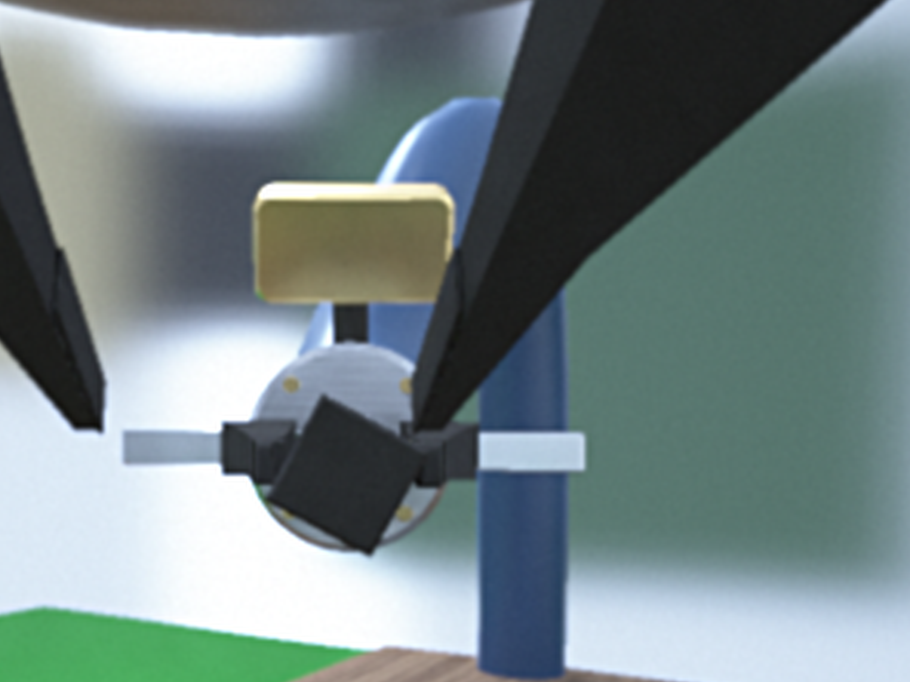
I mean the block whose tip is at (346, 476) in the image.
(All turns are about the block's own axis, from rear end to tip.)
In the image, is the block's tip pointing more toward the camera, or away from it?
Toward

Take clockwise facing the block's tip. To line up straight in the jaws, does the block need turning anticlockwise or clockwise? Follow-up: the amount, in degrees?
Anticlockwise, 27.6 degrees
